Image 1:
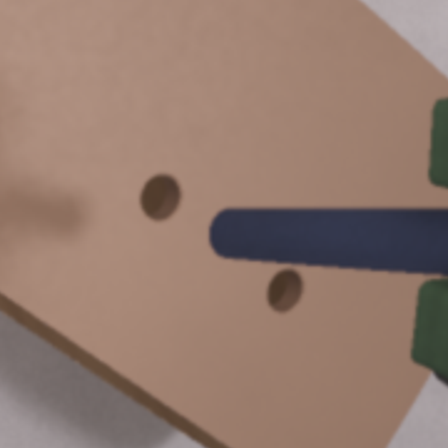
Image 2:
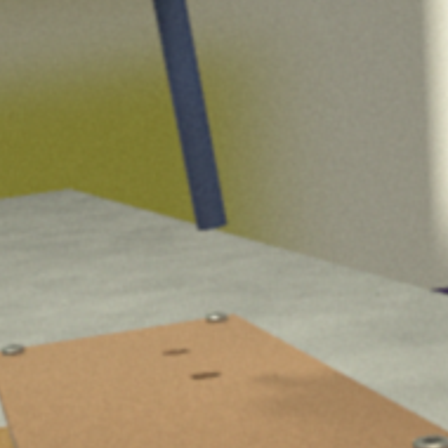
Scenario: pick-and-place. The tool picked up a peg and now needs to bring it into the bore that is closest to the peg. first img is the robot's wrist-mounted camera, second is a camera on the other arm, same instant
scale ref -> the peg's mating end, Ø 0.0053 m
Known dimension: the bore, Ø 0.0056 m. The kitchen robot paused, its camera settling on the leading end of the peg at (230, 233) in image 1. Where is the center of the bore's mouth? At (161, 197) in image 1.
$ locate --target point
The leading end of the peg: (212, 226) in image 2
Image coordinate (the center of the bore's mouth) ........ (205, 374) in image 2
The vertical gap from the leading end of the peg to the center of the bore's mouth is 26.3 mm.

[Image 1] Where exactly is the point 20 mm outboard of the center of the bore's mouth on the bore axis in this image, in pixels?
(241, 220)
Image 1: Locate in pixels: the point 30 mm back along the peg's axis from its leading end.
(405, 240)
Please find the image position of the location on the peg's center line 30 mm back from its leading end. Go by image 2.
(177, 42)
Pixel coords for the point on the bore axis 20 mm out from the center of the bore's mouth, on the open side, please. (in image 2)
(193, 263)
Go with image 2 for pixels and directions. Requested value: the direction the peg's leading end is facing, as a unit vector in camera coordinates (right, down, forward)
[0.22, 0.90, 0.37]
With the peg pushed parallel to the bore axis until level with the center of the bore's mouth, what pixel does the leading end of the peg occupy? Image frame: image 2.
(227, 376)
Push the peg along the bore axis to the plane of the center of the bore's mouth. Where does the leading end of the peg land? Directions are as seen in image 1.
(125, 200)
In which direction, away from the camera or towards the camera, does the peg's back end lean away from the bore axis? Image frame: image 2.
Towards
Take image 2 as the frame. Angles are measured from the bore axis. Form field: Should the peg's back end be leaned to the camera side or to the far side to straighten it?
The back end should be leaned 5° to the far side.
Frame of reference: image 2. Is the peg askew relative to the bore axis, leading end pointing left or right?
Right
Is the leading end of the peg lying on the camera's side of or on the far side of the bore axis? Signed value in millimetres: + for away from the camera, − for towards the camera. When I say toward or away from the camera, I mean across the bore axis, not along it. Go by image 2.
-3
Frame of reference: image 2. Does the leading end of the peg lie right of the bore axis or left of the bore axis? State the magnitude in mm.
Right, 4 mm
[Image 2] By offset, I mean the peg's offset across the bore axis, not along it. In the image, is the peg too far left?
No
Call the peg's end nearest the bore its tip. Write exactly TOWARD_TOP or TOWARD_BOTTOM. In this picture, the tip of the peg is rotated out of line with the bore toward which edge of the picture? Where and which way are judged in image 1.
TOWARD_BOTTOM
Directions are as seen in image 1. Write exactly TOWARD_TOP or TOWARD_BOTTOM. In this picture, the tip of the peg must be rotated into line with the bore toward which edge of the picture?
TOWARD_TOP
